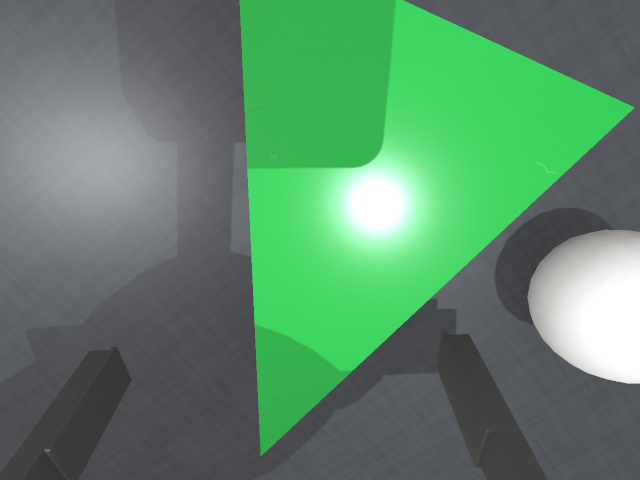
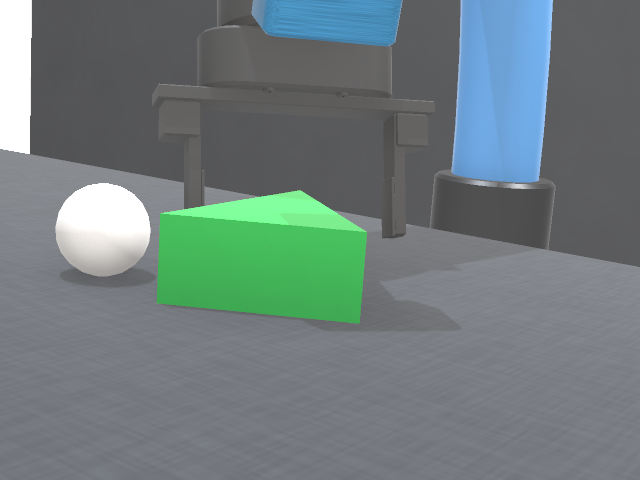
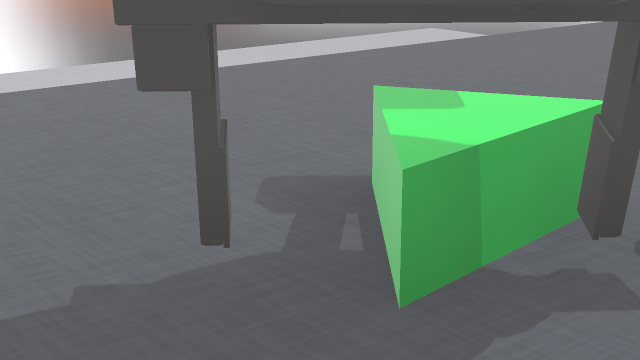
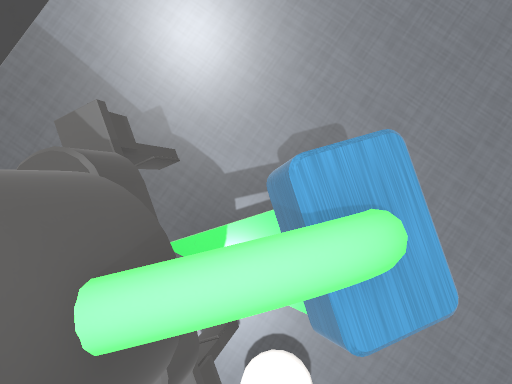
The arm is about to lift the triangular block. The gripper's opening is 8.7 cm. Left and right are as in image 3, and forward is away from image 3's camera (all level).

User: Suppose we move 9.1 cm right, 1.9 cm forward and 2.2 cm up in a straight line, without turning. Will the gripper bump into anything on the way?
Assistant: Yes.
